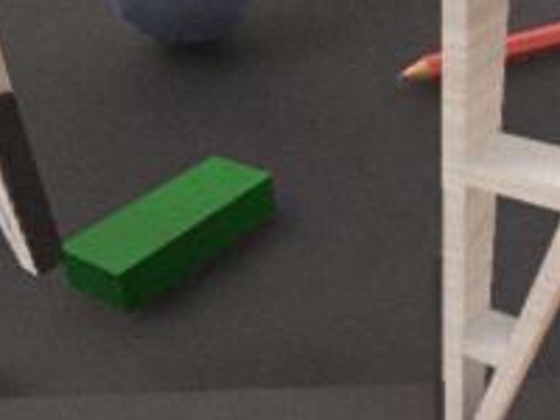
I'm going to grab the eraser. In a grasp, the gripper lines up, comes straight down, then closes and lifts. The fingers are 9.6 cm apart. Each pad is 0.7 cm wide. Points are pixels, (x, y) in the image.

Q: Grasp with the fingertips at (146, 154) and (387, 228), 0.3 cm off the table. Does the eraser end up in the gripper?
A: No.
